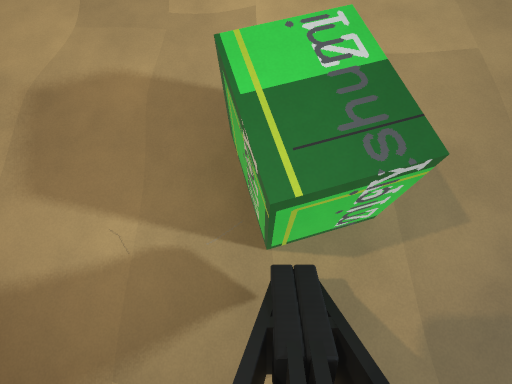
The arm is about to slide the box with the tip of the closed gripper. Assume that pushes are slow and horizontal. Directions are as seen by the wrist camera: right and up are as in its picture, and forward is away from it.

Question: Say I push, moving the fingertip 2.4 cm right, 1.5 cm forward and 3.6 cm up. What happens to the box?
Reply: It slides, and turns counterclockwise by about 20° (seen from above).

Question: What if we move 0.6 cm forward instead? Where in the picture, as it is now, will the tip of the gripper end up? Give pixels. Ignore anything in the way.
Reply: (289, 280)
